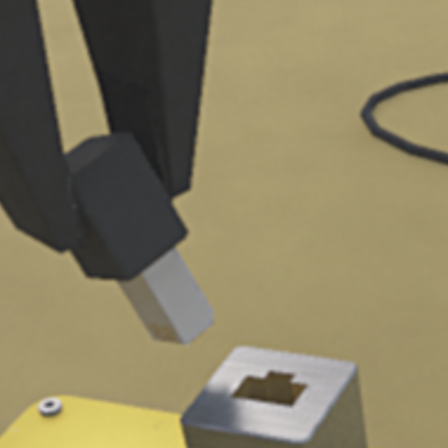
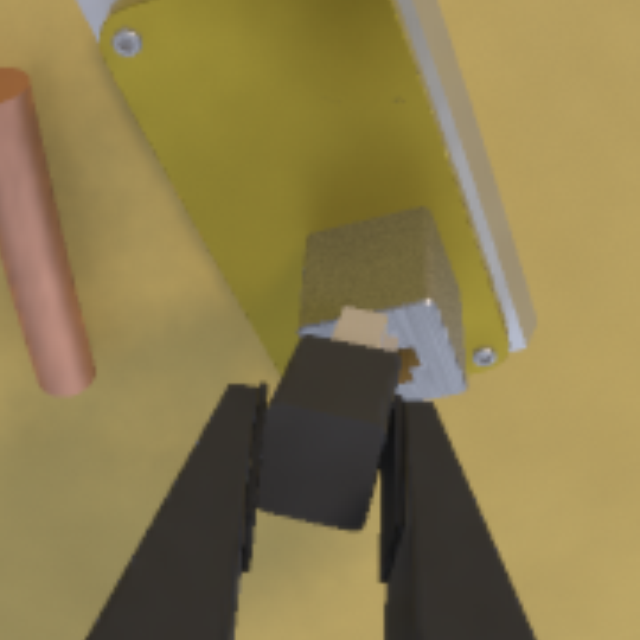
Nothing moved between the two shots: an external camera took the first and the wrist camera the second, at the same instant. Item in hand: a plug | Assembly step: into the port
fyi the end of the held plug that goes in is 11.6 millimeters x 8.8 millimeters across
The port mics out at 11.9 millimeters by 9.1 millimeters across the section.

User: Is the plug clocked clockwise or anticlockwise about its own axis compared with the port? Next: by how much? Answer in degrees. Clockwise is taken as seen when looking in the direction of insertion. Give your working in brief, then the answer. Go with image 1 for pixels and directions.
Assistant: Across its tip, its midline runs from (165, 347) to (203, 316)
Matched to the port, that would run from (172, 347) to (196, 317)
So it's rolled about 25° clockwise
So: 25 deg clockwise
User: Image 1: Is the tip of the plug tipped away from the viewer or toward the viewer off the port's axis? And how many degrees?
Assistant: 11 deg toward
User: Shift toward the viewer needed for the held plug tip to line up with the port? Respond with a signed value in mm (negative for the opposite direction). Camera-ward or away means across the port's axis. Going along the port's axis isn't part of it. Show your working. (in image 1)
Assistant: Image 1: tip at (184, 332), port at (269, 391)
Image 2: tip at (360, 344), port at (385, 362)
Let g be the gap along the axis, d the offset away from image 1's camera, and s the offset to the right in image 1
s ≈ -12.0 mm
In image 1 it looks 12.2 mm out along the axis: 0.82 g + 0.57 d + 0.02 s = 12.2
In image 2 it looks -2.8 mm out along the axis: 0.75 g - 0.51 d + 0.43 s = -2.8
Solving: g = 9.1 mm, d = 8.7 mm
So: 8.7
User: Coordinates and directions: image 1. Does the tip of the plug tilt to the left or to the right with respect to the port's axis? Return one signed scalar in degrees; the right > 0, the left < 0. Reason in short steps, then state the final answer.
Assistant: Tip at (184, 332)
30 mm back along its center line: (89, 178)
If it were straight, that would be at (149, 169)
The difference has a component of 61.8 px to the left
At about 6.41 px/mm, that's 61.8 / 6.41 = 9.6 mm
Its tail end leans asin(9.6 / 30) = 19° that way, so its tip points to the right
So: 19
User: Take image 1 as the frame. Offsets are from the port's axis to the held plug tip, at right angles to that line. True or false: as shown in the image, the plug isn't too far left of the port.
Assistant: False
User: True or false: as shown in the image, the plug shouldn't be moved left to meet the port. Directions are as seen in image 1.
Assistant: True
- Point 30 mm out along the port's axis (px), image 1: (241, 233)
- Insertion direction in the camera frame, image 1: [0.12, 0.78, 0.61]
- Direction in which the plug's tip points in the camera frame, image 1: [0.46, 0.77, 0.44]
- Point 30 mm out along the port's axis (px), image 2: (384, 514)
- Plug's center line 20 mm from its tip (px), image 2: (337, 412)
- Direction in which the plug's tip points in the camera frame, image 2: [0.19, -0.30, 0.93]
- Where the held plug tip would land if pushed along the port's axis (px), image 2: (361, 301)
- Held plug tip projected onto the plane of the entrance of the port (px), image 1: (194, 376)
